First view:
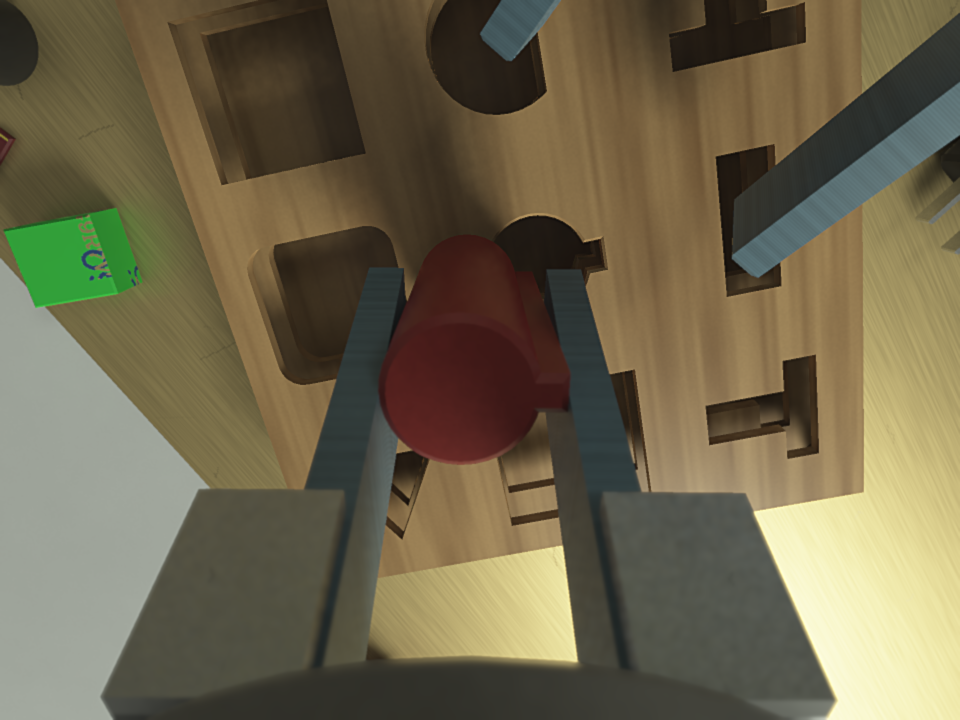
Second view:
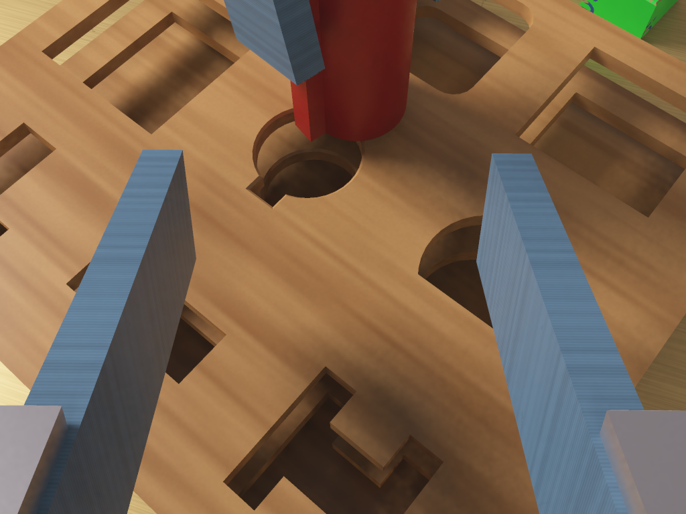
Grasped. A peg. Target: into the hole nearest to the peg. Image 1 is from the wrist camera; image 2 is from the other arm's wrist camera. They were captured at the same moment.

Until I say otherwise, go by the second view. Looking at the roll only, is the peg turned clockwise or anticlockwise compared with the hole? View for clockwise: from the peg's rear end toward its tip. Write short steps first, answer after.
Across its tip, its midline runs from (313, 129) to (397, 77)
Matched to the hole, that would run from (321, 136) to (389, 71)
So it's rolled about 12° clockwise
Final answer: clockwise
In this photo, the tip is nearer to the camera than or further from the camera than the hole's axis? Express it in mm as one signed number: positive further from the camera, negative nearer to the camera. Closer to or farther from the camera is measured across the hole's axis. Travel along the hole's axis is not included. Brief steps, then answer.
The second view: tip at (356, 103), hole at (308, 150)
The first view: tip at (467, 282), hole at (537, 267)
Let g be the gap along the axis, d the offset away from the second view's camera, and s the offset to the right in the second view
s ≈ 12.1 mm
In the second view it looks 10.6 mm out along the axis: 0.58 g + 0.82 d - 0.05 s = 10.6
In the first view it looks -17.8 mm across the axis (right is positive): -0.87 d - 0.49 s = -17.8
Solving: g = 0.0 mm, d = 13.6 mm
Final answer: 13.6
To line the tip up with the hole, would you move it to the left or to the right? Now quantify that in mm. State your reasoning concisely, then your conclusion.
Tip at (356, 103), hole at (308, 150)
Gap along the axis ≈ 0.2 mm
Pushed straight in, it lands at (356, 103)
Its miss has a component of 49.8 px to the right
Scale that way ≈ 4.12 px/mm
Offset = 49.8 / 4.12 = 12.1 mm
Final answer: left, 12.1 mm
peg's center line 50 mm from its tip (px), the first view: (463, 344)
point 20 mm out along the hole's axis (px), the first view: (545, 285)
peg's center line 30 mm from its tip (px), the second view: (357, 12)
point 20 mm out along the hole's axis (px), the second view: (303, 96)
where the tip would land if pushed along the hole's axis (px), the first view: (467, 282)
